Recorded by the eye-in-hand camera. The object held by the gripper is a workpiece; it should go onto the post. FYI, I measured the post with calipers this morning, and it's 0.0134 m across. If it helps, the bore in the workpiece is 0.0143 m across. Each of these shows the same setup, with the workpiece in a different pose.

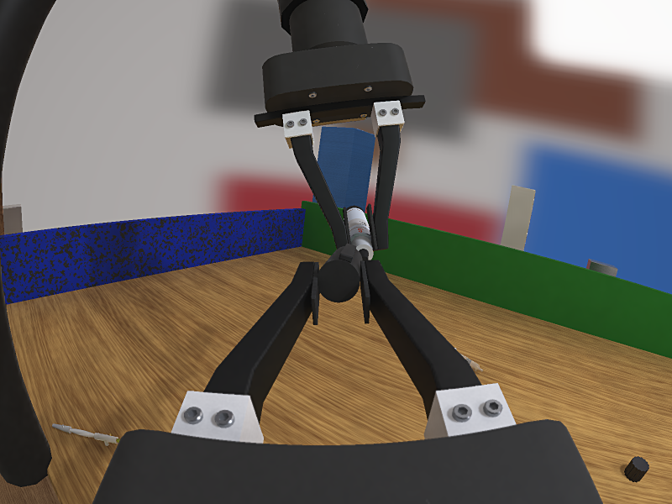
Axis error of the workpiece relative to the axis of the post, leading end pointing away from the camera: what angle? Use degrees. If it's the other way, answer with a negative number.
14
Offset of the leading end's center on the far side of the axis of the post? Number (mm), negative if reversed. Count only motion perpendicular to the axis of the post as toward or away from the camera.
-2
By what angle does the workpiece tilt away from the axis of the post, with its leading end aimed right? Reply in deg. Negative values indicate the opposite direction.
4

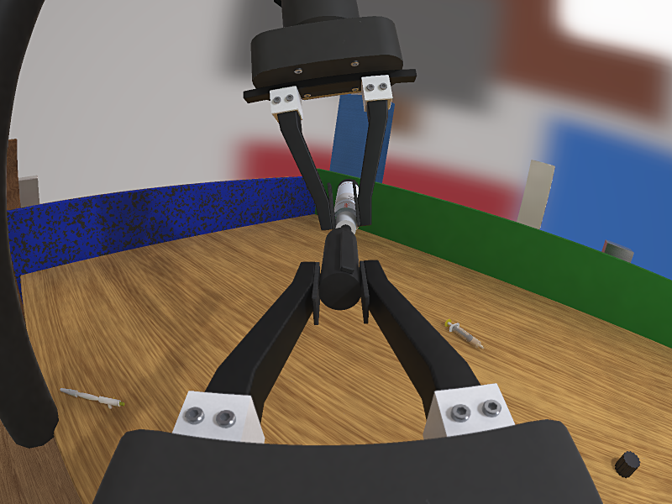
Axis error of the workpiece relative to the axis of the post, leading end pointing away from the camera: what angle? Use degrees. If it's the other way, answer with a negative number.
3
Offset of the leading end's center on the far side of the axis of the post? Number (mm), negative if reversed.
1
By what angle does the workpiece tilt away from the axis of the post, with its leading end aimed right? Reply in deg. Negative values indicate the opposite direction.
-2

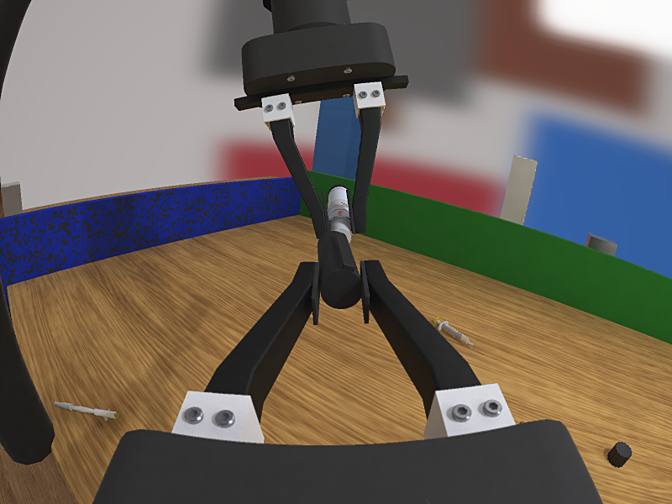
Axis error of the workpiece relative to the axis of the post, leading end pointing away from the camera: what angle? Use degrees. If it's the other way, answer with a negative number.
6
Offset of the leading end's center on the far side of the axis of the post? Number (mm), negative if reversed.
-2
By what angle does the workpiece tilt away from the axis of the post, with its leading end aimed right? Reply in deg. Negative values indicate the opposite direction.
-4

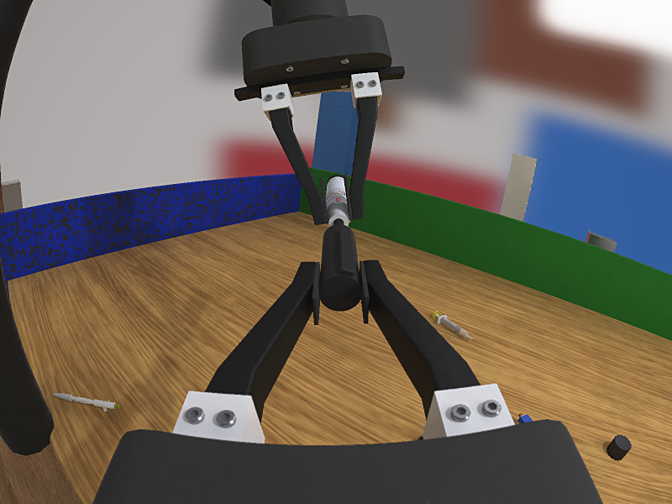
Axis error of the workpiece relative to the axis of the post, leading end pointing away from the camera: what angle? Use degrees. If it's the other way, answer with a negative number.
0
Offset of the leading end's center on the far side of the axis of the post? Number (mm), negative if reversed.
0
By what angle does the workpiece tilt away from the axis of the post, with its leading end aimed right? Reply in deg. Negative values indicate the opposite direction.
0

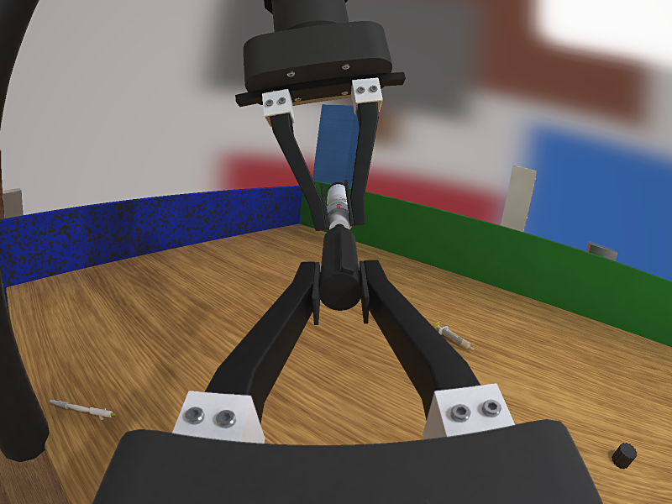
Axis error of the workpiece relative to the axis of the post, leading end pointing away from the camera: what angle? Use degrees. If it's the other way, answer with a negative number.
0
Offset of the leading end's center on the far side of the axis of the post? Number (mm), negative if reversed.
0
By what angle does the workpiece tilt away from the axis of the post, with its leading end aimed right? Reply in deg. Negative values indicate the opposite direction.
0
